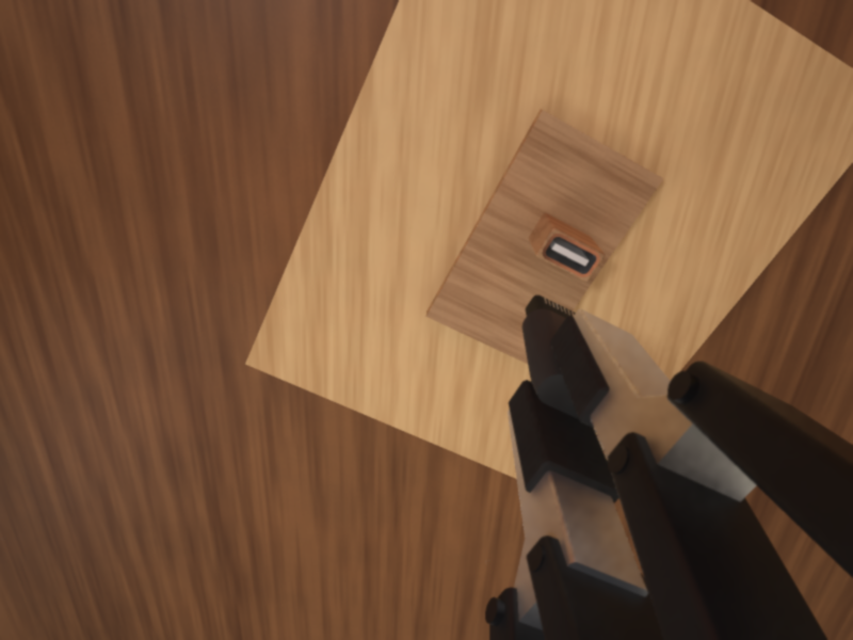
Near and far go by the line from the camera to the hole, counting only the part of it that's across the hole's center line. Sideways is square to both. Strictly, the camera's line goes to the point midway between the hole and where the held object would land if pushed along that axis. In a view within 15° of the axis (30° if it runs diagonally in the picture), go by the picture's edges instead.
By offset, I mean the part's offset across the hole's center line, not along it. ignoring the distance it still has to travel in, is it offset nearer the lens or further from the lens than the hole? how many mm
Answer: further from the lens, 6.6 mm
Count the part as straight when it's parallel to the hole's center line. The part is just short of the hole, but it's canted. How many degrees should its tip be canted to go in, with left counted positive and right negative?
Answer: +4°
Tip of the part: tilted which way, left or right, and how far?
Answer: 4° to the right
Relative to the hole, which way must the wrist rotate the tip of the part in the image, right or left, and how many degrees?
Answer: Left, 4 degrees
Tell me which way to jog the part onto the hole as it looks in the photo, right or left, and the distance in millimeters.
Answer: Right, 12.9 millimeters
